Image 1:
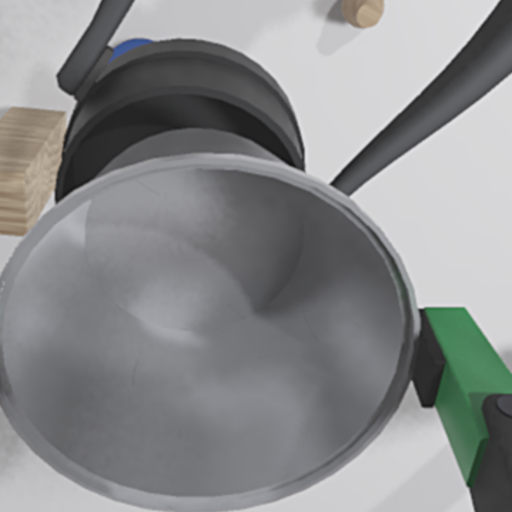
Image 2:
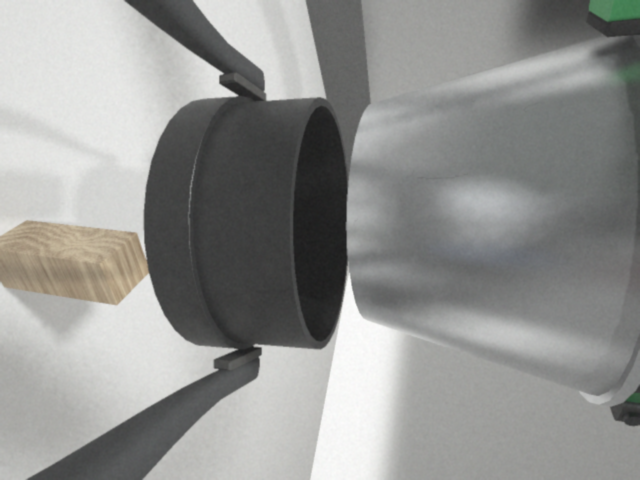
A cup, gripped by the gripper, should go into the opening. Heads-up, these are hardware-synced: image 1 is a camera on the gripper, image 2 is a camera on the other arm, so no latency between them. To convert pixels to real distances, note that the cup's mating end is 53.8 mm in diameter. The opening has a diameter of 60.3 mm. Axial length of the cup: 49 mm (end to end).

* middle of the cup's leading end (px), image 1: [194, 238]
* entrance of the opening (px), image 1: [182, 208]
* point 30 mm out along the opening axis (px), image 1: [179, 277]
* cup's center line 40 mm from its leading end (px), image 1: [202, 334]
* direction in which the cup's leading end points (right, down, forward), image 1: [-0.04, -0.49, 0.87]
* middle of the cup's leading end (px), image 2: [376, 213]
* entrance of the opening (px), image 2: [328, 224]
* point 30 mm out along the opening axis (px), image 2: [446, 225]
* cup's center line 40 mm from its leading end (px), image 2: [553, 217]
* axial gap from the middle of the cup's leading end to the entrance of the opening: 13 mm
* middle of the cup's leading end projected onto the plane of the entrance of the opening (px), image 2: [327, 213]
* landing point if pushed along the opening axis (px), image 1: [194, 210]

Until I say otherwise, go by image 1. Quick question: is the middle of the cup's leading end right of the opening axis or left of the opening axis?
right

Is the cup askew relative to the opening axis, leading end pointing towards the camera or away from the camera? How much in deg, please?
away, 5°

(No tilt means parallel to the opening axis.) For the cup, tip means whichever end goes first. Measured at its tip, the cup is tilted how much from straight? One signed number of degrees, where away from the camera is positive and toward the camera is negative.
+5°

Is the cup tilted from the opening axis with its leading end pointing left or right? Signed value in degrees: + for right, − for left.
-2
